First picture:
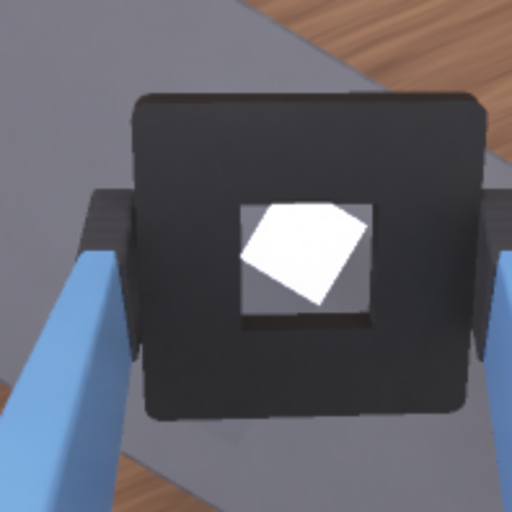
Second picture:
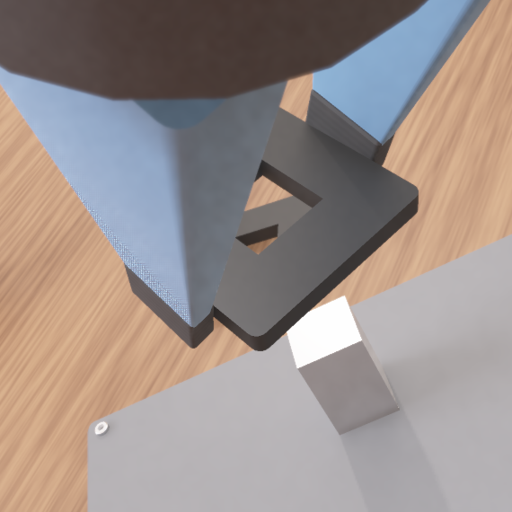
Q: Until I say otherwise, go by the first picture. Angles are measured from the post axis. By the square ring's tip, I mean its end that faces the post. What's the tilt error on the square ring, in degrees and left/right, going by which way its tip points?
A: 5° left
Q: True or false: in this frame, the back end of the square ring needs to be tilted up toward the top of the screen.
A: True
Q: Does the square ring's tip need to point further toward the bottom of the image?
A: Yes
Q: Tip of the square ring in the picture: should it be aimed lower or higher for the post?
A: lower
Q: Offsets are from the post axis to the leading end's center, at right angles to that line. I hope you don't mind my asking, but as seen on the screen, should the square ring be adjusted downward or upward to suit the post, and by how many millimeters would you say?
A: Upward, 1 mm
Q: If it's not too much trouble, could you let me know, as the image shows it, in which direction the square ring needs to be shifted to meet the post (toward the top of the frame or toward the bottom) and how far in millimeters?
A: Toward the top of the frame, 1 mm
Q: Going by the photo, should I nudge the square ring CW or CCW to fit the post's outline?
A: Nudge it 31° CW.
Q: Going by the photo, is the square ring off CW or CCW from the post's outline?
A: It's off 31° CCW.
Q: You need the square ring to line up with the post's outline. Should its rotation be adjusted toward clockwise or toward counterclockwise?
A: It should be adjusted toward clockwise.
